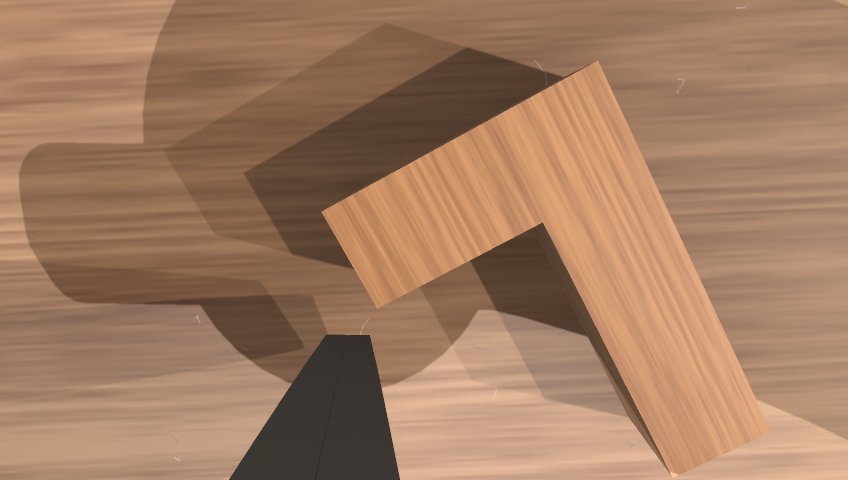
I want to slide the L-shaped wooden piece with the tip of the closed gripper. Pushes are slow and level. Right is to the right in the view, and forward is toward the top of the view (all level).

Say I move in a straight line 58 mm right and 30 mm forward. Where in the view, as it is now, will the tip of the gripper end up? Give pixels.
(613, 228)

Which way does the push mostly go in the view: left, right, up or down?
right

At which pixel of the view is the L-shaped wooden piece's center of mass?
(560, 250)

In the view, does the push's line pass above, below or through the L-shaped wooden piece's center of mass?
Through it

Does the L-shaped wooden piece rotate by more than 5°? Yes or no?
No
